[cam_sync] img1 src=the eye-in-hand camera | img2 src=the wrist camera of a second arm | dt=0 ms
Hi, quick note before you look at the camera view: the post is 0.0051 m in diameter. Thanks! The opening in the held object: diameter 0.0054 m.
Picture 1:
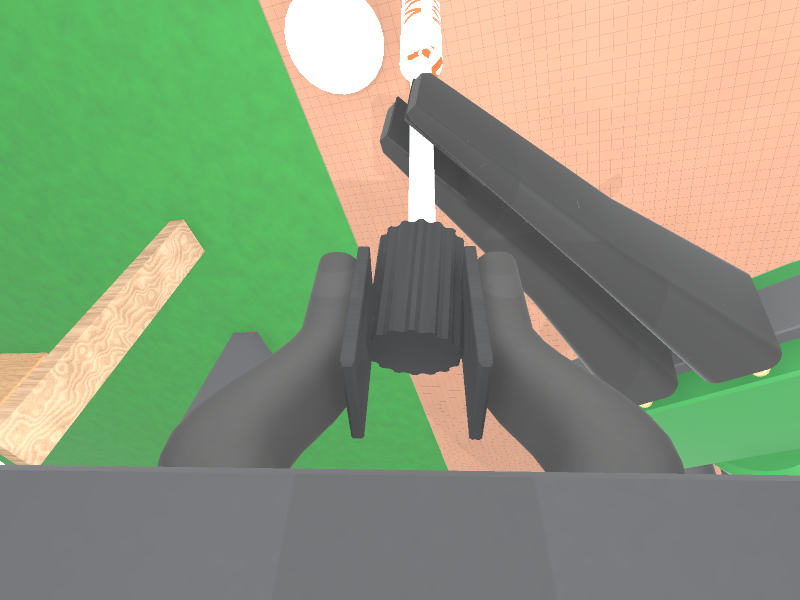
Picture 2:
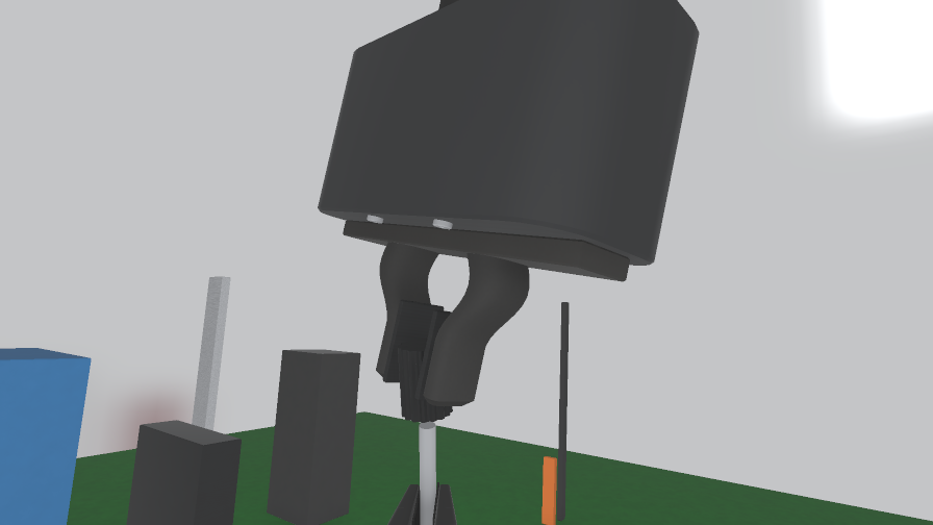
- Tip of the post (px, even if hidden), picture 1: (421, 230)
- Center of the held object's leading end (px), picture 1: (422, 248)
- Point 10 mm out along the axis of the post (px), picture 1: (422, 274)
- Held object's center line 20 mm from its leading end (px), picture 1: (413, 347)
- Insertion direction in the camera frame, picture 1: [0.02, -0.84, 0.54]
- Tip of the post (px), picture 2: (427, 425)
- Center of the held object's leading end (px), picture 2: (427, 412)
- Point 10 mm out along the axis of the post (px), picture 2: (426, 394)
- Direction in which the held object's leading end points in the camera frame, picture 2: [0.05, 1.00, 0.09]
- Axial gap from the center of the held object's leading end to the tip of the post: 4.2 mm
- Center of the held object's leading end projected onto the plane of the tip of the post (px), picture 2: (427, 425)
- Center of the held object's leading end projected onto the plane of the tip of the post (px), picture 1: (421, 230)
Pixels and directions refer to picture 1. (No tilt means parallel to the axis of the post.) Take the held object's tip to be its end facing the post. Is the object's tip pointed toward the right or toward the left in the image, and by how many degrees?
Toward the right, 4°
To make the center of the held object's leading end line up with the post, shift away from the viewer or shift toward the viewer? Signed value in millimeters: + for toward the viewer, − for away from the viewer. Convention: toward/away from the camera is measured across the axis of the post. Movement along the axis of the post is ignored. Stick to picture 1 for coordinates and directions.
0.0
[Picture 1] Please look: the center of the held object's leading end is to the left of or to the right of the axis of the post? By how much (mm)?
0.0 mm
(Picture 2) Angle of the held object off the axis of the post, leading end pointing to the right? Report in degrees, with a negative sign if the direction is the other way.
2
